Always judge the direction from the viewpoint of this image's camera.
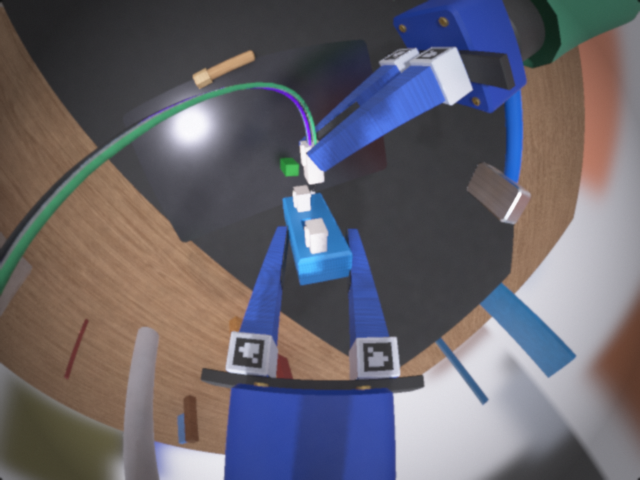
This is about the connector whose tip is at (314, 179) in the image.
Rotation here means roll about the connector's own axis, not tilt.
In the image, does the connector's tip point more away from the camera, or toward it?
away
